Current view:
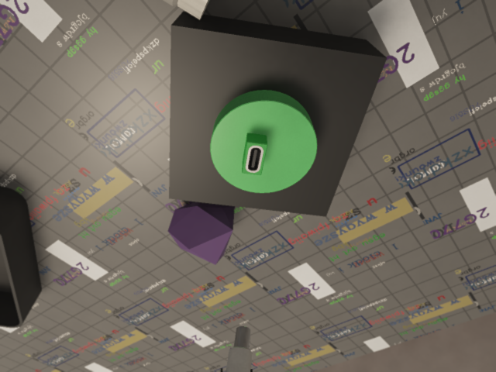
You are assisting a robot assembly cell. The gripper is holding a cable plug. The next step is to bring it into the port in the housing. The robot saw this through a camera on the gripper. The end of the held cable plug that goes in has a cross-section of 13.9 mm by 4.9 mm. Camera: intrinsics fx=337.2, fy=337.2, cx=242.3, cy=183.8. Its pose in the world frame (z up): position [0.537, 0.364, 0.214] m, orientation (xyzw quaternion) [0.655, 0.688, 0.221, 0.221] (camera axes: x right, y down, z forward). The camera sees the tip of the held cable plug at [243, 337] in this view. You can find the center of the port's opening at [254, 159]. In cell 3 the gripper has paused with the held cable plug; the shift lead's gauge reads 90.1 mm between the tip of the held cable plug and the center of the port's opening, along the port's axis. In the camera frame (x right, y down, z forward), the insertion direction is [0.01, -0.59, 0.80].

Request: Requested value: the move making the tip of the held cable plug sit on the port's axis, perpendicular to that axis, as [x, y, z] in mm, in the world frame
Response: [-14.8, 4.1, 0.0]
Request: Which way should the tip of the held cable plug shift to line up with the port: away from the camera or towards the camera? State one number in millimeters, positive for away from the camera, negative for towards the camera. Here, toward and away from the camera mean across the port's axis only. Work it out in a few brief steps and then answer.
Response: Tip at [243, 337], port at [254, 159]
Gap along the axis ≈ 90.1 mm
Pushed straight in, it lands at [245, 181]
Its miss has a component of 22.2 px away from the camera
Scale that way ≈ 1.53 px/mm
Offset = 22.2 / 1.53 = 14.5 mm
=> -14.5
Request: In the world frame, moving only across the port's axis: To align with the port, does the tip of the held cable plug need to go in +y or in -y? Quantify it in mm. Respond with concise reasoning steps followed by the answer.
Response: Move right ≈ 5.0 mm, along [-0.06, 1.00, 0.00]
Move away from the camera ≈ -14.5 mm, along [1.00, 0.06, 0.00]
y: 5.0 × 1.0 + -14.5 × 0.06 = 4.1 mm
=> +y, 4.1 mm
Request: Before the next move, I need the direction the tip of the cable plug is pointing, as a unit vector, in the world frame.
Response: [-0.02, 0.10, -0.99]
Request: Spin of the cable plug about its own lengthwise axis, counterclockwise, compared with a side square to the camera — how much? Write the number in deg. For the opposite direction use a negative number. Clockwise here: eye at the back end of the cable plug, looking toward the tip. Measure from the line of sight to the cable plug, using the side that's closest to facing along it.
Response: 2
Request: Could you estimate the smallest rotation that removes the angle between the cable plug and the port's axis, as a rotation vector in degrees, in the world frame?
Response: [-6, -1, 0]
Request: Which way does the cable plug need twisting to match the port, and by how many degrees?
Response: Clockwise, 7°
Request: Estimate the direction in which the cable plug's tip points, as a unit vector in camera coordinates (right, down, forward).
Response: [0.12, -0.60, 0.79]
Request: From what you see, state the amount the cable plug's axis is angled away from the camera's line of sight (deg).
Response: 62°
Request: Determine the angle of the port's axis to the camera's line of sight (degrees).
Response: 32°
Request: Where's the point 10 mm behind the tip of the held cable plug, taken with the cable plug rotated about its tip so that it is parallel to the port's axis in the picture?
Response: [242, 367]
